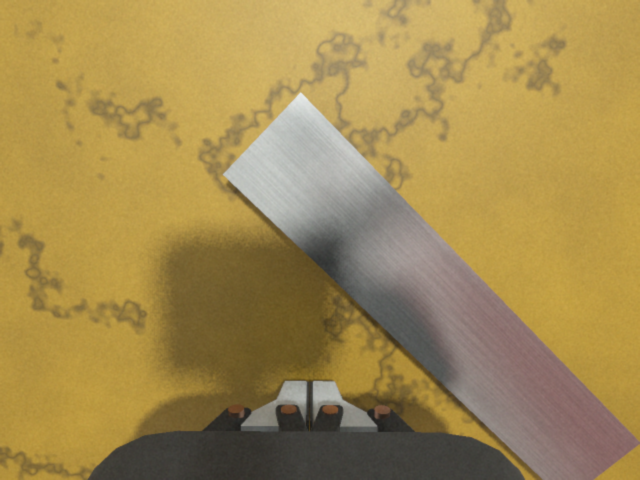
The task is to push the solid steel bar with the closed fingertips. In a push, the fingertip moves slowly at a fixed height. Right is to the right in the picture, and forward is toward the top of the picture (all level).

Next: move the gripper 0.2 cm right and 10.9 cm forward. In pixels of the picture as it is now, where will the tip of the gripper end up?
[315, 65]

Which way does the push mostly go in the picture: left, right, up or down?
up

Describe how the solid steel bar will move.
It slides, and turns clockwise by about 30° (seen from above).

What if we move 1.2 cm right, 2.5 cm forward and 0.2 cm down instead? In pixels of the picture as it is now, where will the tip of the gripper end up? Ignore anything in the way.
[344, 336]

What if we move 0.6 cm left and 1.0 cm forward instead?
[290, 381]
